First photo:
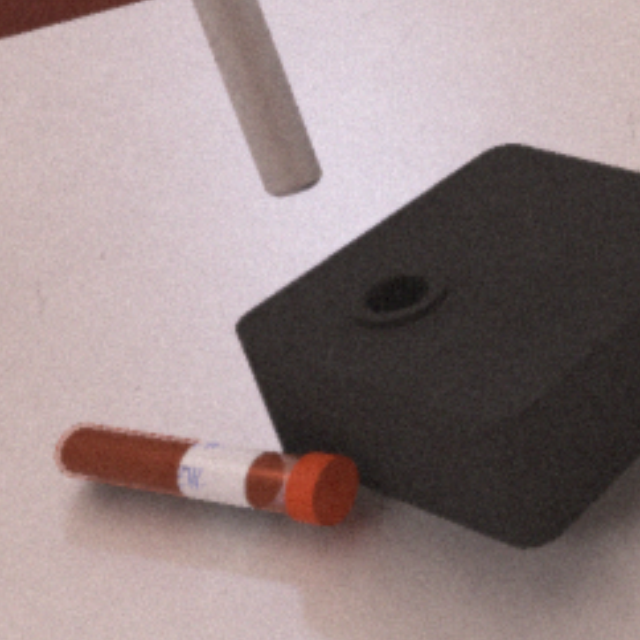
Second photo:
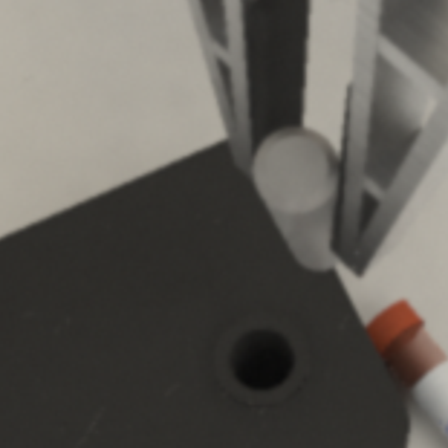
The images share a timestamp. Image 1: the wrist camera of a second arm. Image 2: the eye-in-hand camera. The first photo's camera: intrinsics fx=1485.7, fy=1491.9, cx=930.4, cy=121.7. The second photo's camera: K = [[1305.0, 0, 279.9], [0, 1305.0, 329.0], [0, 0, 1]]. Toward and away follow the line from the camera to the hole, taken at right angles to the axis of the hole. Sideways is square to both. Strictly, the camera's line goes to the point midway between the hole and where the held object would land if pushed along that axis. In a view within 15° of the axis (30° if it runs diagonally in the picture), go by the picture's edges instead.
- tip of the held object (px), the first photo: [297, 189]
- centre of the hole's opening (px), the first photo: [397, 292]
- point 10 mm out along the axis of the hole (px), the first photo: [385, 254]
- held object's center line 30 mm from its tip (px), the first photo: [242, 45]
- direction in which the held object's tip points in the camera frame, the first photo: [0.24, 0.93, 0.27]
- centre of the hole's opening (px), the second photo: [261, 358]
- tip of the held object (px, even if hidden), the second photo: [320, 242]
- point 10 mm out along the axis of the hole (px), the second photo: [257, 345]
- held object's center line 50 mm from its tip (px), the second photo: [308, 207]
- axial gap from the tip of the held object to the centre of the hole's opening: 38 mm
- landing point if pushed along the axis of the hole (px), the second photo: [325, 306]
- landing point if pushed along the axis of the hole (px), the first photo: [350, 343]
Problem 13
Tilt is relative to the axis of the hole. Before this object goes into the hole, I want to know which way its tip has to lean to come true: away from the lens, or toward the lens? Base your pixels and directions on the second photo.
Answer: Toward the lens
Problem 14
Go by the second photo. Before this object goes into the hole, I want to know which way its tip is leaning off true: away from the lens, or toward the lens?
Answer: Away from the lens
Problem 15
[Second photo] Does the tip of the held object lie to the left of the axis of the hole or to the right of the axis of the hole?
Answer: right
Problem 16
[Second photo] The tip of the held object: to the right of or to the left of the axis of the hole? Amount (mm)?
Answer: right, 16 mm
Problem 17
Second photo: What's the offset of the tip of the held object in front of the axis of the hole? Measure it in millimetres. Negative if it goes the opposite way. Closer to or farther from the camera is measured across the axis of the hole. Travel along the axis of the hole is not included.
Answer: -9
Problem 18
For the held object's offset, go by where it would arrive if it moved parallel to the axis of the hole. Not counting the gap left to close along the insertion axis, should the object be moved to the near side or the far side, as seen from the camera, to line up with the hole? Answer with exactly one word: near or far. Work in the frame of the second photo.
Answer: near
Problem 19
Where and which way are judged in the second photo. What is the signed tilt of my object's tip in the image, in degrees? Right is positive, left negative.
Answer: 3°
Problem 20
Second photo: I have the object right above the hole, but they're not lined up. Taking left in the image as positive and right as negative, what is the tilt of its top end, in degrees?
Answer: 3°
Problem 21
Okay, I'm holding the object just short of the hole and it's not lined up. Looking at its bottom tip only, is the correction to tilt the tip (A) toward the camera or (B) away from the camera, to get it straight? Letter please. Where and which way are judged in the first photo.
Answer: B
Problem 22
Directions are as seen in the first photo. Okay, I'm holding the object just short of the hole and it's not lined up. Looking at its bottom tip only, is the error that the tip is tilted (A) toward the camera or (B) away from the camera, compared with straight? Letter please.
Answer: A
